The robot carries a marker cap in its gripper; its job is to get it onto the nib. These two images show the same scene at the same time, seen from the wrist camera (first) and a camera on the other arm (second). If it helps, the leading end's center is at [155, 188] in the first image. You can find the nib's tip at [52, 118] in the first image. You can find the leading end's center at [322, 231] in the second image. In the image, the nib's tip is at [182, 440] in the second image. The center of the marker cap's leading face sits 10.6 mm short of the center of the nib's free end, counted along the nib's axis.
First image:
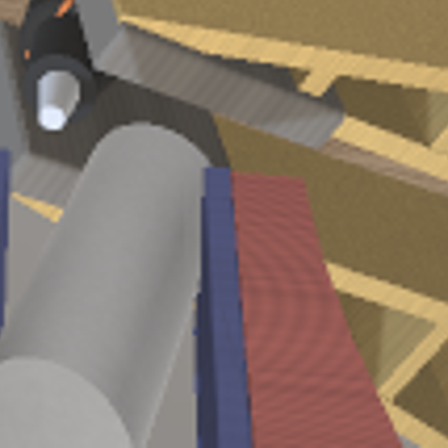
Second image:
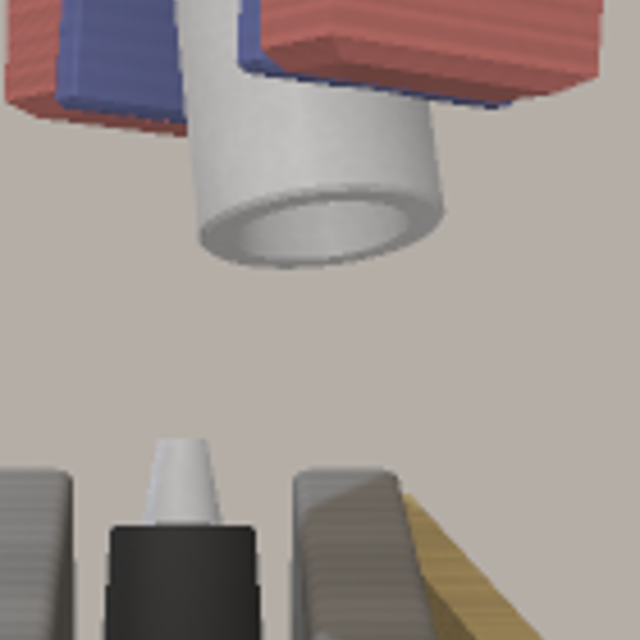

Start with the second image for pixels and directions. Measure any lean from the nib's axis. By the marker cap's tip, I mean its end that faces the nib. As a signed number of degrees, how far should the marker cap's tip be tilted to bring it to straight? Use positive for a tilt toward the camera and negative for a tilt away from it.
-8.4°
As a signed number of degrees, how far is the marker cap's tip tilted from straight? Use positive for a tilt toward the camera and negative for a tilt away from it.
+8.4°
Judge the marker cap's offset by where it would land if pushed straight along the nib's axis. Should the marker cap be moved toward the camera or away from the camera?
away from the camera
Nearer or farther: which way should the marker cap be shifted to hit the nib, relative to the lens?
Farther
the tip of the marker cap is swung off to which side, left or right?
right
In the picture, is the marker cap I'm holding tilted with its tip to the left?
No
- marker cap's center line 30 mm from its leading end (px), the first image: [51, 435]
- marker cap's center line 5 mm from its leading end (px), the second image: [312, 146]
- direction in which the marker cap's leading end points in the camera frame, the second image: [0.09, 0.91, -0.40]
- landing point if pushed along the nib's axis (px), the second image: [325, 424]
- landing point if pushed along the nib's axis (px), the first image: [165, 120]
